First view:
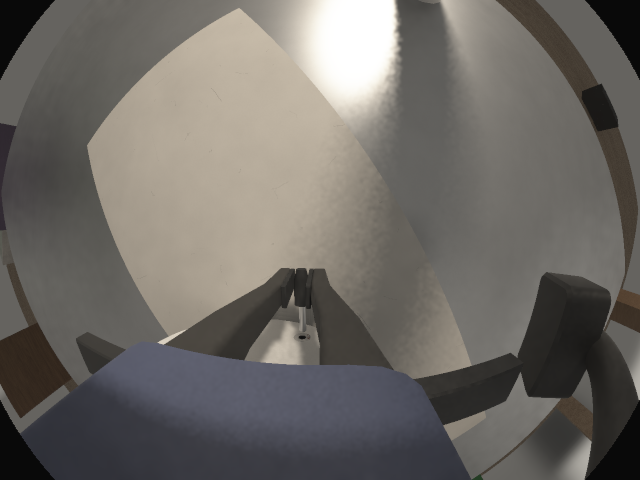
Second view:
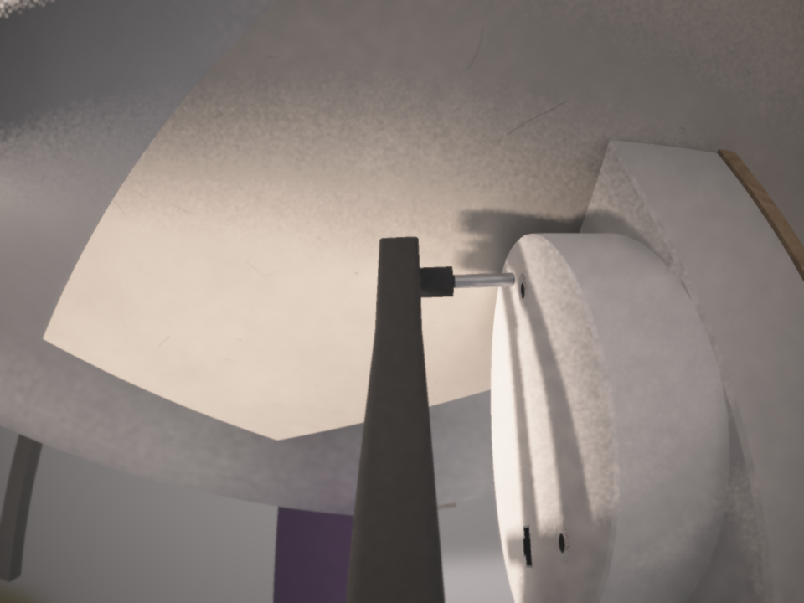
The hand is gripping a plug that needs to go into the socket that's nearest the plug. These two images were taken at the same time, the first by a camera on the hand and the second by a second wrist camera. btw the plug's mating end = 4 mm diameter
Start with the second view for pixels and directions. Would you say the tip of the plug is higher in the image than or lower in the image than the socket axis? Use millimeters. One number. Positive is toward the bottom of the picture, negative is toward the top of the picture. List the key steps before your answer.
Tip at (513, 279), socket at (522, 290)
Gap along the axis ≈ 2.0 mm
Pushed straight in, it lands at (520, 279)
Its miss has a component of 11.8 px toward the top of the picture
Scale that way ≈ 3.48 px/mm
Offset = 11.8 / 3.48 = 3.4 mm
=> -3.4

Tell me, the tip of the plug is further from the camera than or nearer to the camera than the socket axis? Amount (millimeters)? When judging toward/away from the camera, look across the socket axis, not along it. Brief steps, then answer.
The second view: tip at (513, 279), socket at (522, 290)
The first view: tip at (303, 331), socket at (302, 337)
Let g be the gap along the axis, d the offset away from the second view's camera, and s the offset downward in the second view
s ≈ -3.4 mm
In the second view it looks 2.5 mm out along the axis: 0.97 g + 0.25 d = 2.5
In the first view it looks 0.7 mm across the axis (right is positive): -0.74 d - 0.67 s = 0.7
Solving: g = 2.0 mm, d = 2.1 mm
=> Further, 2.1 mm
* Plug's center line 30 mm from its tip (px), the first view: (301, 284)
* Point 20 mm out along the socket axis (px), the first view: (301, 306)
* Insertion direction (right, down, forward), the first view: [0.01, 0.99, 0.11]
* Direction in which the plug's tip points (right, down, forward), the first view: [0.00, 0.99, 0.11]
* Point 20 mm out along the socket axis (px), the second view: (453, 293)
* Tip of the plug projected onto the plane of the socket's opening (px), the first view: (303, 333)

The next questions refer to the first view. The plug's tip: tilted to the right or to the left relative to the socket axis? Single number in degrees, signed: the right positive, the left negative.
0
